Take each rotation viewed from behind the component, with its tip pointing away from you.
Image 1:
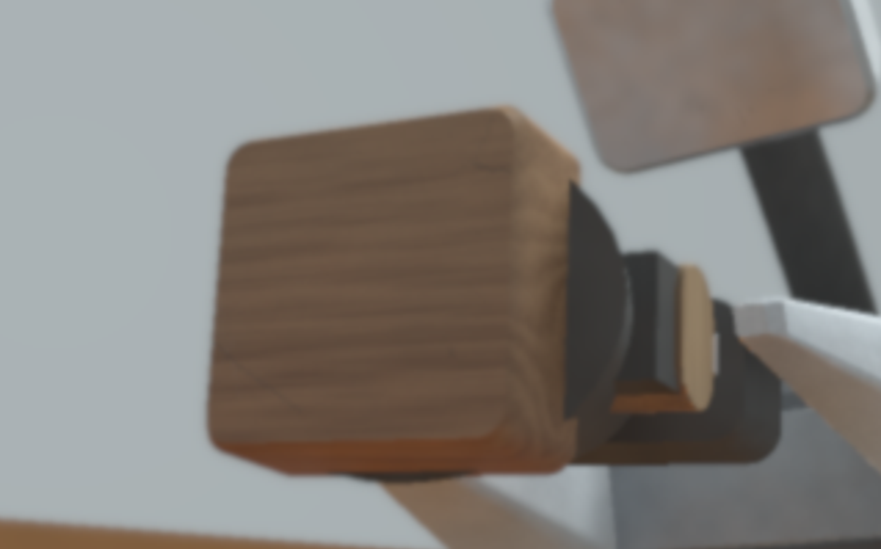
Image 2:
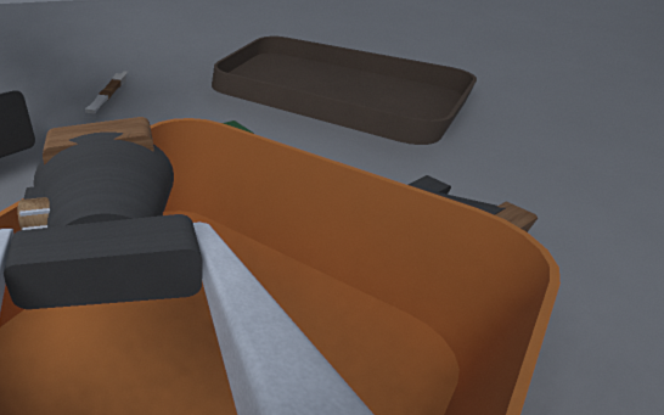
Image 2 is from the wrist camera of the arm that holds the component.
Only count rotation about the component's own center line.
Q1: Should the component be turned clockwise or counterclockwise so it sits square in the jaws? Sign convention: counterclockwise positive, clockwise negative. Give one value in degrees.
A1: -6
